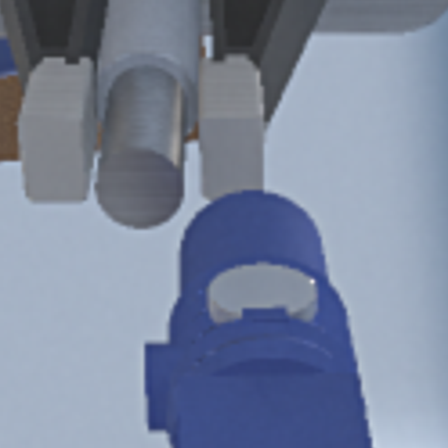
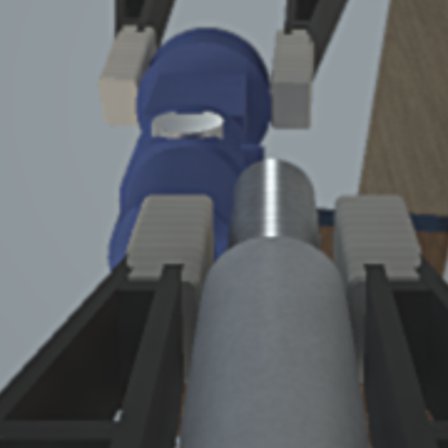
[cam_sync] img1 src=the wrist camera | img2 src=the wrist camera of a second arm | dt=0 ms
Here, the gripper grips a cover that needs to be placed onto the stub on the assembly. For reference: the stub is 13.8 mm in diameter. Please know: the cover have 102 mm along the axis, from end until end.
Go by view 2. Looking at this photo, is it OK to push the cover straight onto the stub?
Not yet. Move the cover 15.5 mm right and 13.5 mm closer to the camera. Then push it straight on.
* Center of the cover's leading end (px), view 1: (251, 254)
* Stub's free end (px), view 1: (139, 189)
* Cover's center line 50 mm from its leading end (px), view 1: (268, 438)
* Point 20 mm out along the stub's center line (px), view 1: (134, 251)
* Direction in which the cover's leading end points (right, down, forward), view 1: [-0.05, -0.58, 0.81]
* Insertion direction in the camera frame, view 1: [-0.04, -0.59, 0.81]
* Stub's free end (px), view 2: (273, 197)
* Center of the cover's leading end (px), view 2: (173, 258)
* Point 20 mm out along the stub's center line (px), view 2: (273, 156)
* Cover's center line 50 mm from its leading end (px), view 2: (194, 155)
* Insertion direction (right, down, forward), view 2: [0.00, 0.29, -0.96]
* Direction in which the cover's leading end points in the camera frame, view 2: [0.01, 0.30, -0.96]
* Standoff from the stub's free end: 0.5 mm
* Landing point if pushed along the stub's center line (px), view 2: (173, 259)
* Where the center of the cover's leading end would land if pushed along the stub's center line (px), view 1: (251, 253)

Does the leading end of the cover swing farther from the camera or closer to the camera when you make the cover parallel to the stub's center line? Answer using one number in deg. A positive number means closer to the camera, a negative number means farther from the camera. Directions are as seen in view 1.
0
